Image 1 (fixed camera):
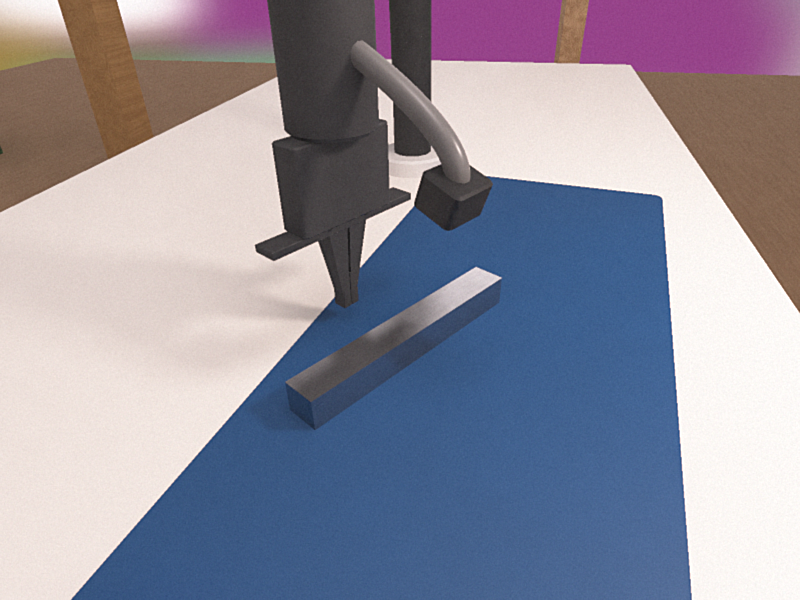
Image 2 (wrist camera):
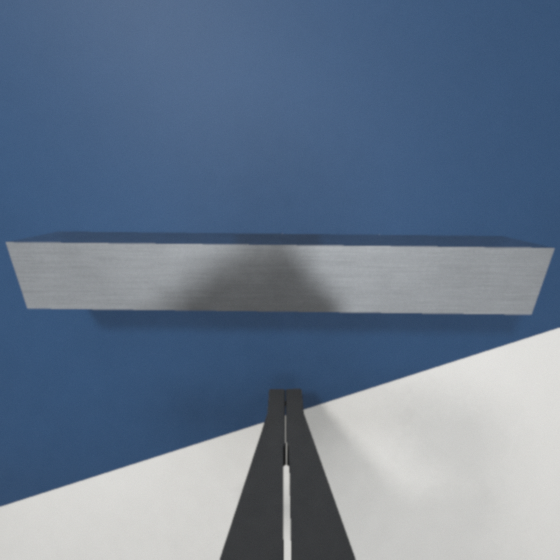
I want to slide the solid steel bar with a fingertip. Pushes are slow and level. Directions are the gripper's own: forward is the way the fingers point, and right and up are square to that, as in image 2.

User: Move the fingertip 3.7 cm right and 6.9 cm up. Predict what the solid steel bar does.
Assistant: It slides, and turns counterclockwise by about 15° (seen from above).

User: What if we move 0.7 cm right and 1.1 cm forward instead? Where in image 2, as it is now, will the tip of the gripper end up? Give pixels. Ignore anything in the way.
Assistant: (299, 381)

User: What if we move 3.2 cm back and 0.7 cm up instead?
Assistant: (284, 451)
